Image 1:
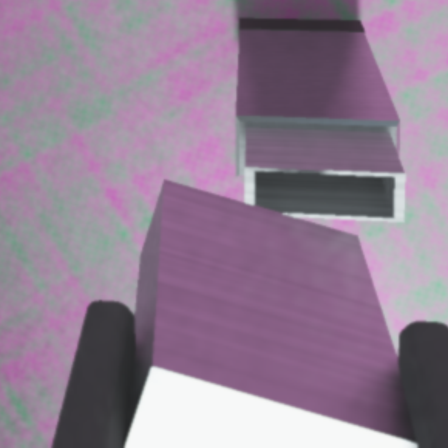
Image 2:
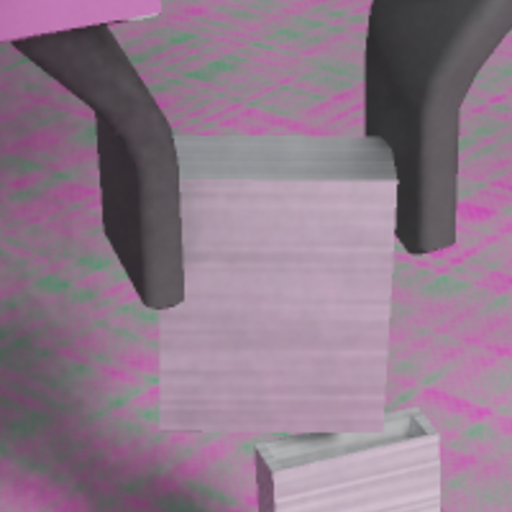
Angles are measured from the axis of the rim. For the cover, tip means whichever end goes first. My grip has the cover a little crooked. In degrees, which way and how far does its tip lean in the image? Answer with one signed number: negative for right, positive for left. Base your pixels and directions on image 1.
4°
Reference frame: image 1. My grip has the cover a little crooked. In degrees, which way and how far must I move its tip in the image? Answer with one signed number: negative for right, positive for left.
-4°
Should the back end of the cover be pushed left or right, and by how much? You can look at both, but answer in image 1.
Left, 4°
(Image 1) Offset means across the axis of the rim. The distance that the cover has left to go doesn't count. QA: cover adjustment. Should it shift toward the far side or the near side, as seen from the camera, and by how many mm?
Near side, 2 mm
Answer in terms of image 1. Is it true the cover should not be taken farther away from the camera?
Yes
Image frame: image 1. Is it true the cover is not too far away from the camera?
No
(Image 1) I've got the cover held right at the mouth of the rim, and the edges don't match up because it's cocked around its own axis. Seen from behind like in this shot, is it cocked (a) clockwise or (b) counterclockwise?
a
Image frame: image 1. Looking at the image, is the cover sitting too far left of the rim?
Yes
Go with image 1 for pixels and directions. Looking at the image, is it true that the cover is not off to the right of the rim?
Yes
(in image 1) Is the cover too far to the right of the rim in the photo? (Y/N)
N
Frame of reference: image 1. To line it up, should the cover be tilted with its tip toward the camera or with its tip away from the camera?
Tilt it 2° with its tip away from the camera.
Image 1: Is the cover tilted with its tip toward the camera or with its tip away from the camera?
It's tilted 2° with its tip toward the camera.
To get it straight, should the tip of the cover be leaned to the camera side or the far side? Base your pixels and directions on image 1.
Lean it 2° to the far side.
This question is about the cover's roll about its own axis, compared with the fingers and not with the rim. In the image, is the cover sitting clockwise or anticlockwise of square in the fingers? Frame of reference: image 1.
clockwise
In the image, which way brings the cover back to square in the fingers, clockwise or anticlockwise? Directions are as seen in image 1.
anticlockwise
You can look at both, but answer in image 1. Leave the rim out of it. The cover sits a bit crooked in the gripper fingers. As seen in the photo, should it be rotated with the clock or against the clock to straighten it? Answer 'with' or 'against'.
against
